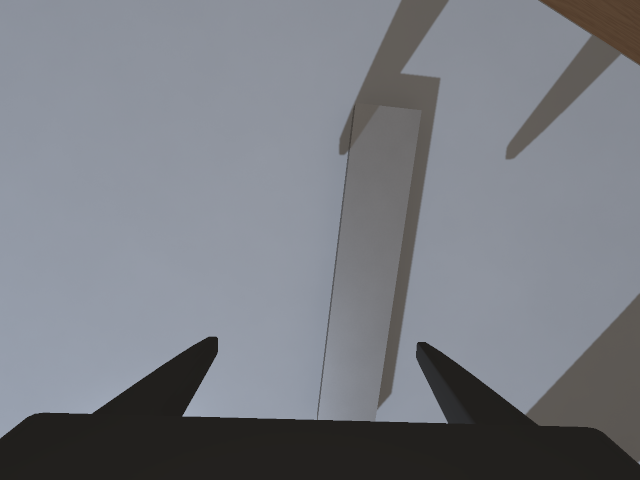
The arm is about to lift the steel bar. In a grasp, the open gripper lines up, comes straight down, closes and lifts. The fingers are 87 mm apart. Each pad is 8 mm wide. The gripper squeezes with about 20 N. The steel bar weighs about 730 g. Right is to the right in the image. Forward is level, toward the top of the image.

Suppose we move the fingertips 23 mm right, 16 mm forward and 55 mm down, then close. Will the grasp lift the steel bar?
Yes

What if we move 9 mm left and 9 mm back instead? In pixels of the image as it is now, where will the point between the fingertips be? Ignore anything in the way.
[297, 366]

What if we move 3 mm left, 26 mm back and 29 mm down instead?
[312, 367]
